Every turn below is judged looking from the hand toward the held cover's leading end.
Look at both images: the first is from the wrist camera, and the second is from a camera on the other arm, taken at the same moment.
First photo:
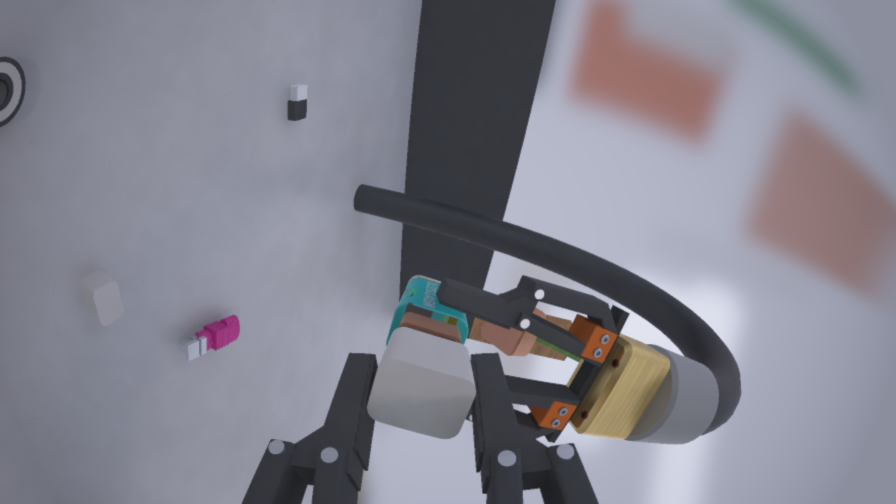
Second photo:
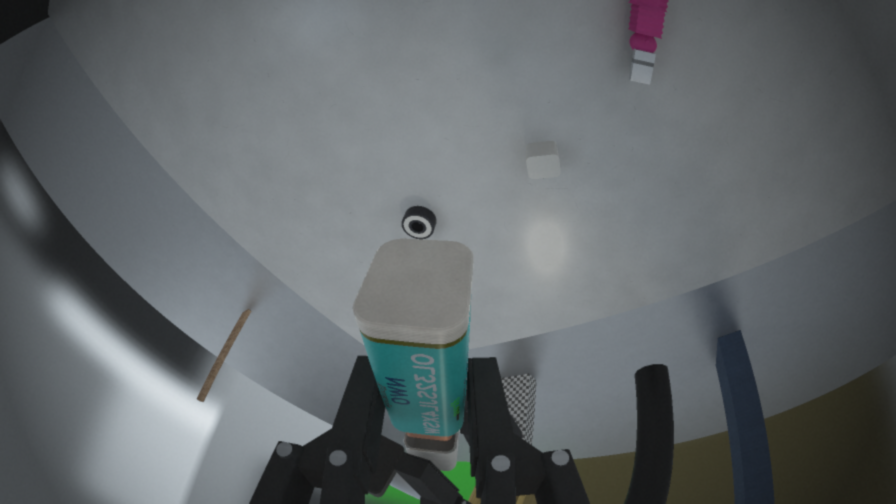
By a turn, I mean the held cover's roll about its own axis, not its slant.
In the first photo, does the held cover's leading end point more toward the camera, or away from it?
away
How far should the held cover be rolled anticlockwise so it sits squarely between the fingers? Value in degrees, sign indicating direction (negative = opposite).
18
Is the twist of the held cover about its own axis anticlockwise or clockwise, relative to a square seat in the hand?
clockwise
